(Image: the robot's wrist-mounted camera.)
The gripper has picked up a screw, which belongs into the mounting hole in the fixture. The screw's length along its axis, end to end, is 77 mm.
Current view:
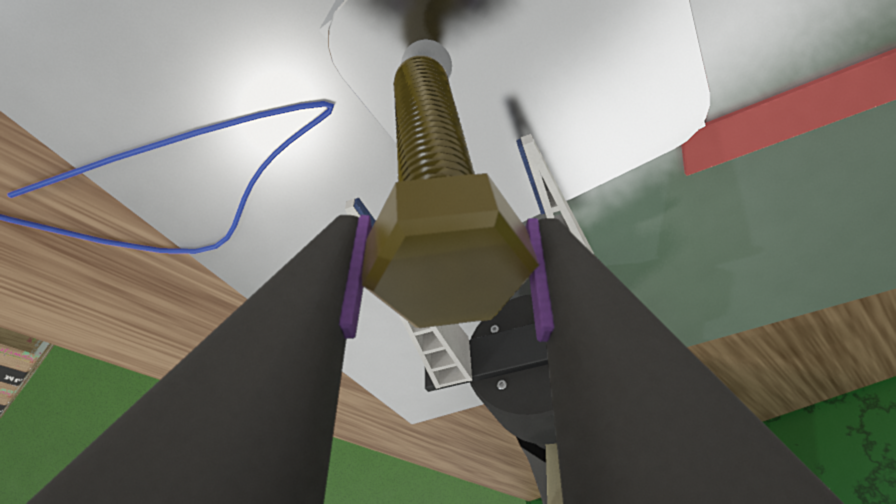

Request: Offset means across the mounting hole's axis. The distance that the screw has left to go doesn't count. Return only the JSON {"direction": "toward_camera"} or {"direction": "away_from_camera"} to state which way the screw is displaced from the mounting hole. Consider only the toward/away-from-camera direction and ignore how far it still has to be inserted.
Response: {"direction": "toward_camera"}
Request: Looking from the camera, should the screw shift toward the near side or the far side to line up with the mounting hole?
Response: Far side
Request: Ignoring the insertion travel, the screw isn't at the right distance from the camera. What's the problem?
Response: It's too close to the camera.
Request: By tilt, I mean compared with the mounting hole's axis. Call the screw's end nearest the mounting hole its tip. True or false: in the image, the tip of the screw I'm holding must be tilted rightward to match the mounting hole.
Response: True
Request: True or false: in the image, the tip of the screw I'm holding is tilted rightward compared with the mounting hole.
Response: False
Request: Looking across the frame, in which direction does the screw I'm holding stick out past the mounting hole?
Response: To the left.
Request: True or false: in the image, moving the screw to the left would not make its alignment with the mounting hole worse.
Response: False
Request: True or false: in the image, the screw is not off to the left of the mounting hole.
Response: False
